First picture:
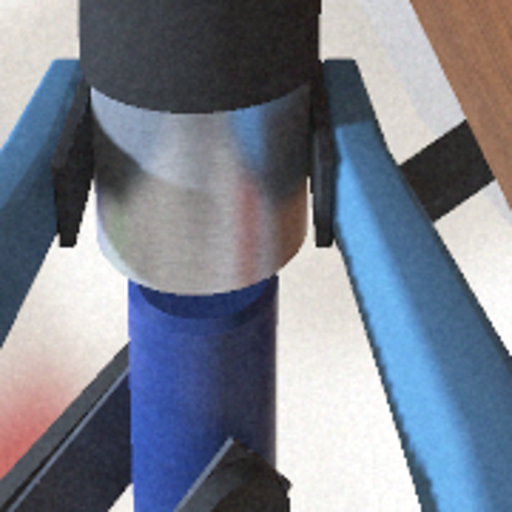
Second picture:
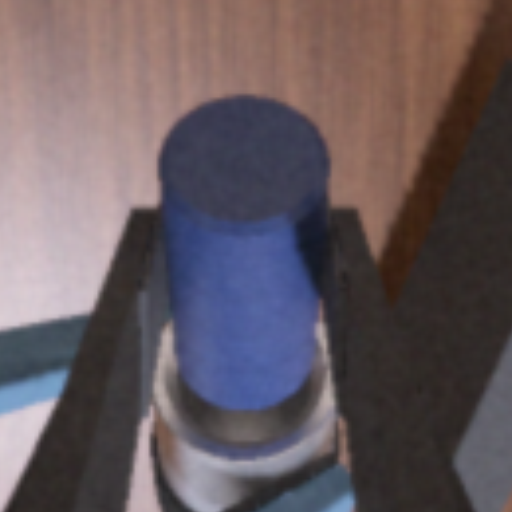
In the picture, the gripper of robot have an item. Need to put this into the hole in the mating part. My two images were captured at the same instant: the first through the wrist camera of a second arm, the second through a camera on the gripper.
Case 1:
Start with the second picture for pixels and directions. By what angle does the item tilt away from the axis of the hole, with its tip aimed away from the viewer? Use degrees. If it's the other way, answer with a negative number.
0.0
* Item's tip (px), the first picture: (203, 270)
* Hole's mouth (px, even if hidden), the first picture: (203, 221)
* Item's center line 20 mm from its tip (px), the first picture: (204, 382)
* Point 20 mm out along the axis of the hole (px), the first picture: (204, 336)
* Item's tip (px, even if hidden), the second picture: (245, 345)
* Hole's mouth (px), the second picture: (245, 368)
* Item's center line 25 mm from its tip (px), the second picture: (244, 266)
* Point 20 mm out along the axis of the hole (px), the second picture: (244, 310)
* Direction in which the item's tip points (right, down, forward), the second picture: [-0.02, 0.69, 0.72]
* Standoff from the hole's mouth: 8.3 mm
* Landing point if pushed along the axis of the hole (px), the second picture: (245, 369)
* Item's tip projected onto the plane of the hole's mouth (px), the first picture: (202, 221)
